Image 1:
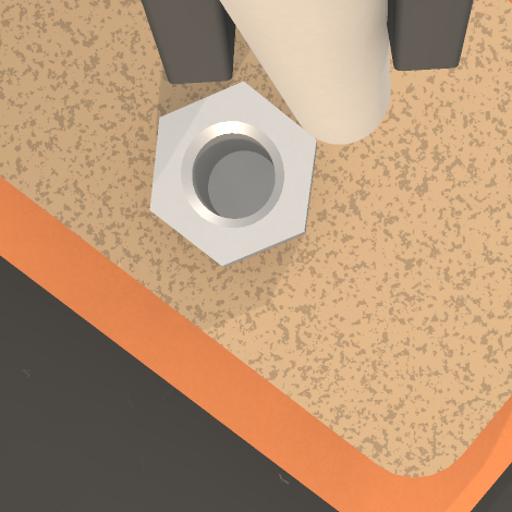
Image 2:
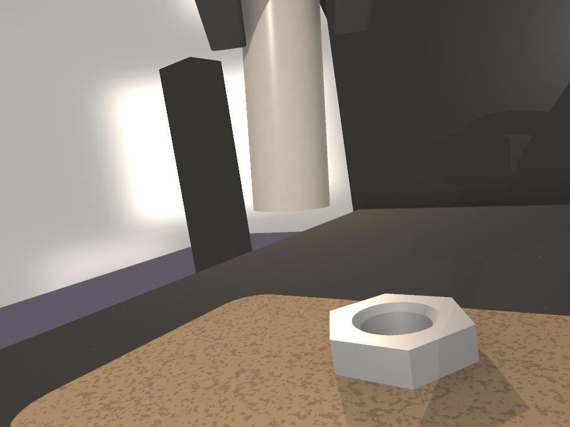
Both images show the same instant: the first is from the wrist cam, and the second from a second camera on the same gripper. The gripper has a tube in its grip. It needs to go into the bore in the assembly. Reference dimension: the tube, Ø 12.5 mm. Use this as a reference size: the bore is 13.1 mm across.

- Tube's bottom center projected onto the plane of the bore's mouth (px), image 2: (313, 346)
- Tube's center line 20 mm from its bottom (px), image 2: (284, 81)

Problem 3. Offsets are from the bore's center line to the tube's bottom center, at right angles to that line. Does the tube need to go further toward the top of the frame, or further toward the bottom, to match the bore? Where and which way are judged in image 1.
Further toward the bottom

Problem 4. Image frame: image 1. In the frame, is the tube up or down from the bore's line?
It's up from the line in the frame.
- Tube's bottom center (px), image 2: (291, 207)
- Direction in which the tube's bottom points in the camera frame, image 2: [0.06, 0.99, 0.11]
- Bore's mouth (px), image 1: (232, 175)
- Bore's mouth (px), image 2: (395, 317)
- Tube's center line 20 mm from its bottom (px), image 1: (326, 47)
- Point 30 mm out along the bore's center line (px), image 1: (203, 143)
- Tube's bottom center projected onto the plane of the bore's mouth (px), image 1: (336, 128)
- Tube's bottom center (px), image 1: (340, 92)

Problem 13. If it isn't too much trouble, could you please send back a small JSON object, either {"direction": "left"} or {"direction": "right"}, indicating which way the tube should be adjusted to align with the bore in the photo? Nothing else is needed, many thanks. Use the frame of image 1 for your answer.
{"direction": "left"}
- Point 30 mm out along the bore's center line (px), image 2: (374, 156)

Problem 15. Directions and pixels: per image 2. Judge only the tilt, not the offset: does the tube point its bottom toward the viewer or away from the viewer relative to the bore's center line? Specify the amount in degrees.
1° toward

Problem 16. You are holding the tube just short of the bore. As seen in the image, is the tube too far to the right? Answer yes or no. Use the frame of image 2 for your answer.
No

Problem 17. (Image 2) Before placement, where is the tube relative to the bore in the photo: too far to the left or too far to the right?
It's too far to the left.
